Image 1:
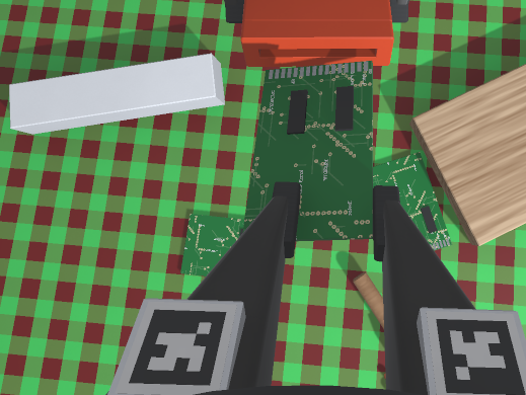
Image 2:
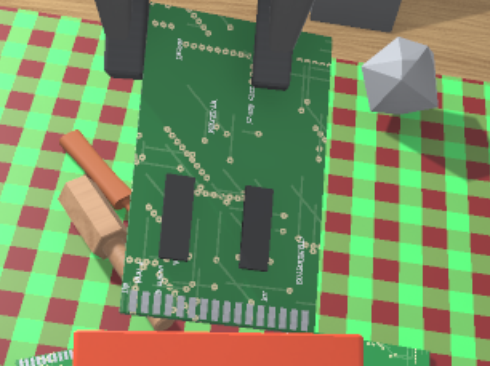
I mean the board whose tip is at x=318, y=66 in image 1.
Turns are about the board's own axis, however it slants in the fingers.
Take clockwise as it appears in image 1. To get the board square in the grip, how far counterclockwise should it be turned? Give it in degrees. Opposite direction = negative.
-12
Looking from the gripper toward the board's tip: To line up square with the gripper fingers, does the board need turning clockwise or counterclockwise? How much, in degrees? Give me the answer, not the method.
Clockwise, 12 degrees
